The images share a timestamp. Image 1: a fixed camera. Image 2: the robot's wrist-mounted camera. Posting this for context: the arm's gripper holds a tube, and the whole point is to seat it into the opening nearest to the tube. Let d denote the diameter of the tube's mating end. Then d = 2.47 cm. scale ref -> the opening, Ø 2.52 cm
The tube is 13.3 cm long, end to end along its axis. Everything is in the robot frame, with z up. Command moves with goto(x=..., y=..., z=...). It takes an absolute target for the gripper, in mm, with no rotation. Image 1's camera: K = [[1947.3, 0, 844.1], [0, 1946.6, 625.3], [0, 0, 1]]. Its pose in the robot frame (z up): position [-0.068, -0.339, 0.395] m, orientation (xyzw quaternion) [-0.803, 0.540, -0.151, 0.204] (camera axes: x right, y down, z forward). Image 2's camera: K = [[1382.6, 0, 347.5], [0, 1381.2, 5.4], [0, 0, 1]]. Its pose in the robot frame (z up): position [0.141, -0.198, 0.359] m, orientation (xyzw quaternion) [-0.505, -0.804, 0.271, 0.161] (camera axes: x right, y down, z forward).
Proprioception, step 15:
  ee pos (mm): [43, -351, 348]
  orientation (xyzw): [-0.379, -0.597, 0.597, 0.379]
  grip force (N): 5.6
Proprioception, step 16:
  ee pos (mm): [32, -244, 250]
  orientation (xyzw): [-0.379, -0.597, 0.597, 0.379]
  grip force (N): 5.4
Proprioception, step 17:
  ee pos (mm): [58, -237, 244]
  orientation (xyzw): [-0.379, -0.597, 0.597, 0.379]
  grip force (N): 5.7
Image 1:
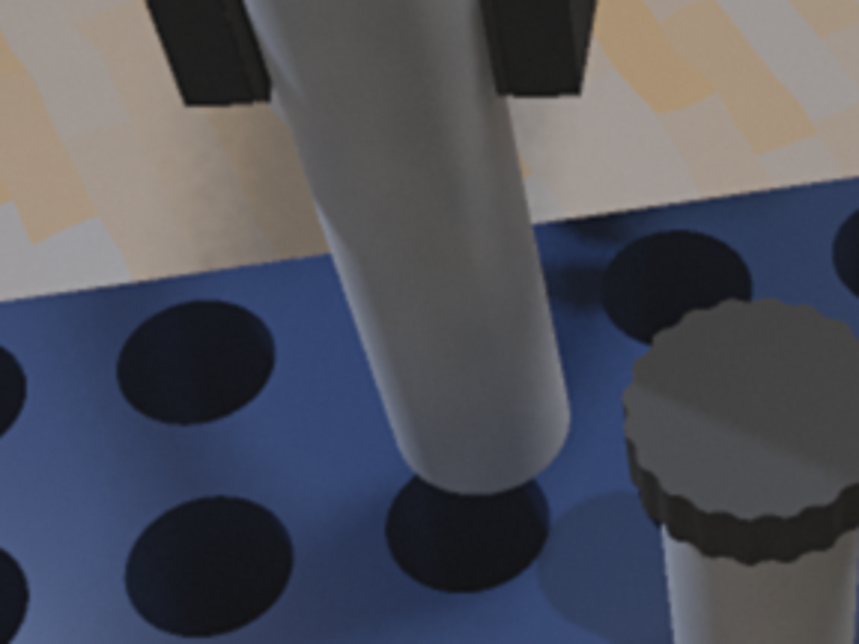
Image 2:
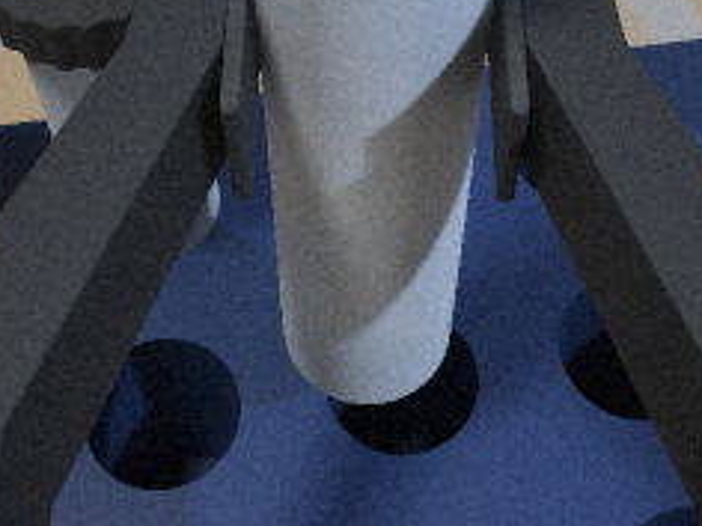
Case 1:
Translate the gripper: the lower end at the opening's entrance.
goto(x=54, y=-233, z=220)
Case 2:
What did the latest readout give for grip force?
5.7 N
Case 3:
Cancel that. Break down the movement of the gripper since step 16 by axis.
[26, 7, -6]
